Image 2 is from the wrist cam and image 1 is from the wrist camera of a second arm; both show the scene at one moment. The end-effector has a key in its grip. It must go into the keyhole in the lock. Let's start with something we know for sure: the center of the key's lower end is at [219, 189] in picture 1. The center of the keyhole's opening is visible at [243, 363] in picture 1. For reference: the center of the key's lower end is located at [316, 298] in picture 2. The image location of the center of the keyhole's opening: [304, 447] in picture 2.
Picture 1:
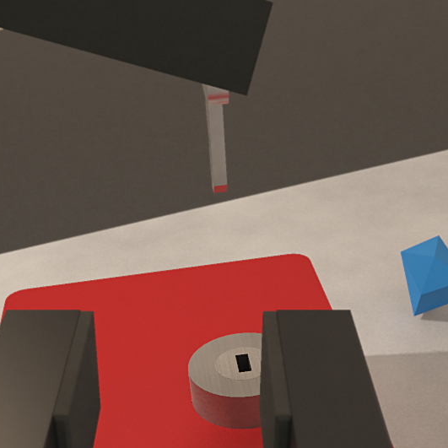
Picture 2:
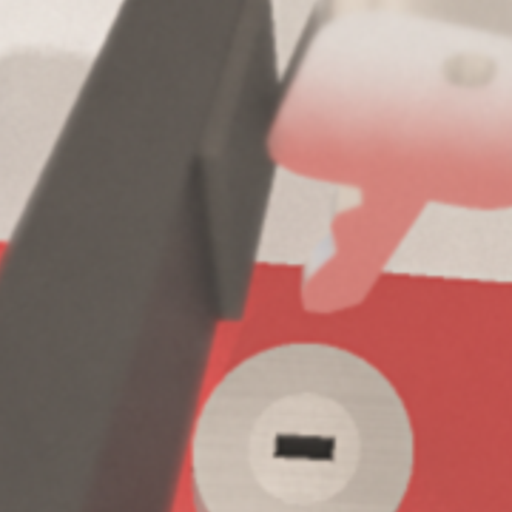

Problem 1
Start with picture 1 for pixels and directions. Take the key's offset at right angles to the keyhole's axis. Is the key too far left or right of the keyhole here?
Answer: left

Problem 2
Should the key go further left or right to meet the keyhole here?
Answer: right

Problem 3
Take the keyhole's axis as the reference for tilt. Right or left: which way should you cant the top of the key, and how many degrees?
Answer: Left, 2 degrees

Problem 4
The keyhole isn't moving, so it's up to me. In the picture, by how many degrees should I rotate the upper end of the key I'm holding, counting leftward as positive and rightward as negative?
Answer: 2°

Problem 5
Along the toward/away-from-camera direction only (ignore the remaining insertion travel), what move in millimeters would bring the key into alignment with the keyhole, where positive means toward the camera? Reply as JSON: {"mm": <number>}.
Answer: {"mm": 2}

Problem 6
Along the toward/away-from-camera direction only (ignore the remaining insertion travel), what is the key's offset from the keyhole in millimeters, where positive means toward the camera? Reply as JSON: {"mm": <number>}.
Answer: {"mm": -2}

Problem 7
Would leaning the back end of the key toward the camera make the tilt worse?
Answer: Yes

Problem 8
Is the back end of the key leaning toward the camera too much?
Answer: Yes

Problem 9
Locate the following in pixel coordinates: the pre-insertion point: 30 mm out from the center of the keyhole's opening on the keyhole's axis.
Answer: [232, 240]

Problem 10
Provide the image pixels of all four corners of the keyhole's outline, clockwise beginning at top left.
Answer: [235, 355], [247, 353], [252, 371], [239, 372]

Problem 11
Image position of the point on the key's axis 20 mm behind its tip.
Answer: [213, 96]

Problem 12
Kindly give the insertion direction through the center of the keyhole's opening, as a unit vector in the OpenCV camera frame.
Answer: [0.10, 0.86, 0.51]

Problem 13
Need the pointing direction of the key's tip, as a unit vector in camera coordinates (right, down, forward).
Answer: [0.07, 0.75, 0.65]

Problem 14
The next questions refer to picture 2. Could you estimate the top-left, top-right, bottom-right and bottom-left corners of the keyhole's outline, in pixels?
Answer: [275, 433], [335, 436], [334, 461], [273, 458]

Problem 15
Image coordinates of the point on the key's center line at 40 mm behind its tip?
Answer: [474, 41]

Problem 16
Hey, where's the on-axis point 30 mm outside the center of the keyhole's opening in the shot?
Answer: [328, 335]

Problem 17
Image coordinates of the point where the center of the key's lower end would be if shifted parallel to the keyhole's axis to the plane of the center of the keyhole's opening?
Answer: [286, 458]

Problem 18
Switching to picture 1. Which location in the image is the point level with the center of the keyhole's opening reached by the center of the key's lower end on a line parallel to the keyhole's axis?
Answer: [236, 359]
